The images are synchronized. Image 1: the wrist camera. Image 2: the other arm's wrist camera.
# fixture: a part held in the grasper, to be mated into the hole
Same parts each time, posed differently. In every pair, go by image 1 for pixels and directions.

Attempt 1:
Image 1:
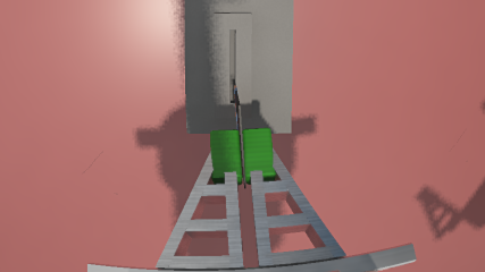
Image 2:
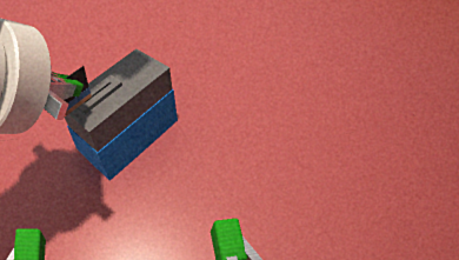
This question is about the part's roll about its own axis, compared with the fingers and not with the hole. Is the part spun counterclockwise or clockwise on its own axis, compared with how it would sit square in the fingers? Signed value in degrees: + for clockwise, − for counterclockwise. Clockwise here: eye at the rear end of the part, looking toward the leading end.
0
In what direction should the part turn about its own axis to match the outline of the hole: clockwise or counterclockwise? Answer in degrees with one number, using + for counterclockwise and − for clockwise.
-3
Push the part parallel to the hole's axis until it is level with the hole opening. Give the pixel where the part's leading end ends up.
[237, 118]

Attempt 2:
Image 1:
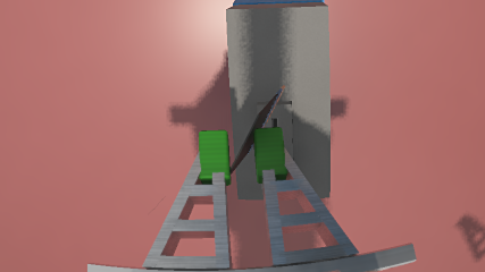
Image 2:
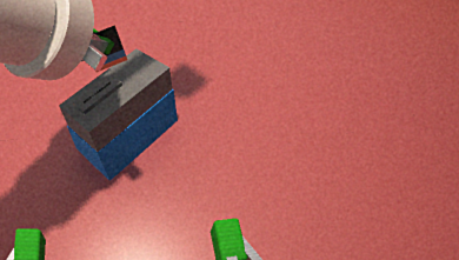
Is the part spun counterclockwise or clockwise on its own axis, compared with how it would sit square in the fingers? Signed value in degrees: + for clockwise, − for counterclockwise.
27
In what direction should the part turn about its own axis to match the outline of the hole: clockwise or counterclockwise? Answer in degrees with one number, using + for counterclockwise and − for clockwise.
27
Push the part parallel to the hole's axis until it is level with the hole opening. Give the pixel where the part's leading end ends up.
[270, 104]

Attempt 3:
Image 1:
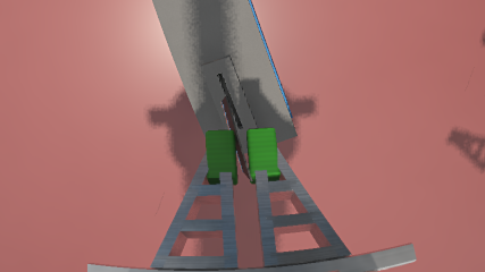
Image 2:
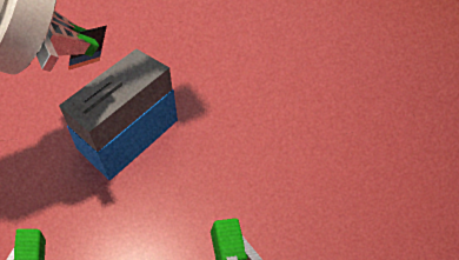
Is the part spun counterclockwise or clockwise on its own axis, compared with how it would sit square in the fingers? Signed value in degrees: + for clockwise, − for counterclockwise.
-13
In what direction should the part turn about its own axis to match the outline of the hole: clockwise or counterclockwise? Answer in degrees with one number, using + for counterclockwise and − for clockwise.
5
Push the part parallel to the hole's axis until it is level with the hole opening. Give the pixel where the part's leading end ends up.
[233, 108]

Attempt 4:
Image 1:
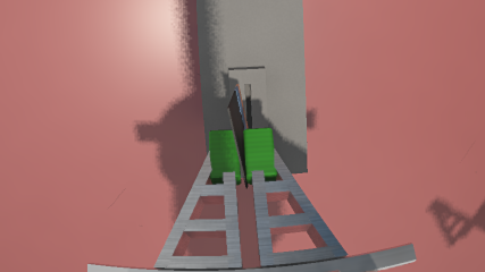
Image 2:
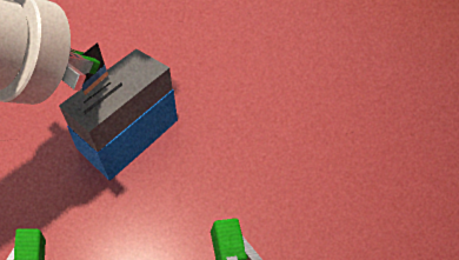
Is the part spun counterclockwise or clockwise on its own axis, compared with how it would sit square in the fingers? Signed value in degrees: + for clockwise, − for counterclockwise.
-8
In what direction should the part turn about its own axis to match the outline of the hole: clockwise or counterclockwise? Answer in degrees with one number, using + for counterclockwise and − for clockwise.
-8
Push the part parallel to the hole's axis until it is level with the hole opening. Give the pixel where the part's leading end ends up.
[244, 113]

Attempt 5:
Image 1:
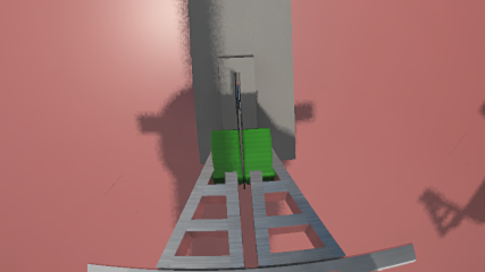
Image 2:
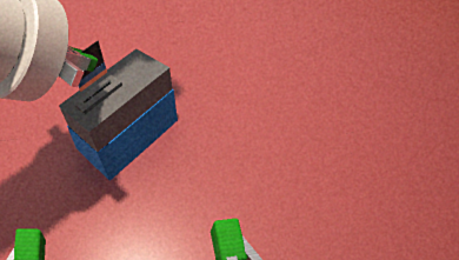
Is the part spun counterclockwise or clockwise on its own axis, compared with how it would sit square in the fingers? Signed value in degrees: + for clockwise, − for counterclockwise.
0
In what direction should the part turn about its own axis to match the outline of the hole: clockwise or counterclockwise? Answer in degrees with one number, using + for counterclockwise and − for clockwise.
0
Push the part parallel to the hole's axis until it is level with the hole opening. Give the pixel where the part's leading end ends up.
[238, 105]
